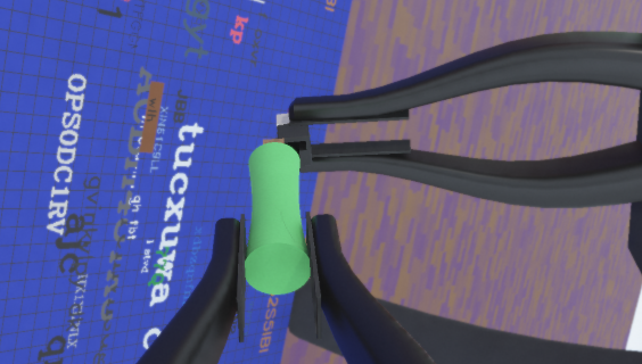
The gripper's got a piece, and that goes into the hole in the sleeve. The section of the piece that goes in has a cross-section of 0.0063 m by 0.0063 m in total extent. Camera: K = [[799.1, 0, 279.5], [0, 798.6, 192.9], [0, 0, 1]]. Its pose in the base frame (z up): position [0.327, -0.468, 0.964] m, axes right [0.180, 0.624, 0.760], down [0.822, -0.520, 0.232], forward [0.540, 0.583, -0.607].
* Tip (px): (273, 148)
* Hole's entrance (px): (295, 152)
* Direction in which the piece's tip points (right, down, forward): [-0.02, -0.41, 0.91]
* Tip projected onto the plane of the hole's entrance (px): (273, 144)
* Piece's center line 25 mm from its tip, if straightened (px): (275, 181)
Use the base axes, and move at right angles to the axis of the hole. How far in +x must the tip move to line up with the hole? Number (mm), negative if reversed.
3.8
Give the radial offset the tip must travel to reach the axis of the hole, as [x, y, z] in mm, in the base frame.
[3.8, 3.6, 4.8]
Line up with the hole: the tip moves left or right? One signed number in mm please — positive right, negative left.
6.3
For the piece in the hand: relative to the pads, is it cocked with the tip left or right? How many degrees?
0°
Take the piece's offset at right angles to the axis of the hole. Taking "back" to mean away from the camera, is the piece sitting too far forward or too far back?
too far forward
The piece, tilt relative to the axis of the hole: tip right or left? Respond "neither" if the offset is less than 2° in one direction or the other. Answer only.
neither
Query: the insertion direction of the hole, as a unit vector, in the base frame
[0.15, 0.73, -0.67]
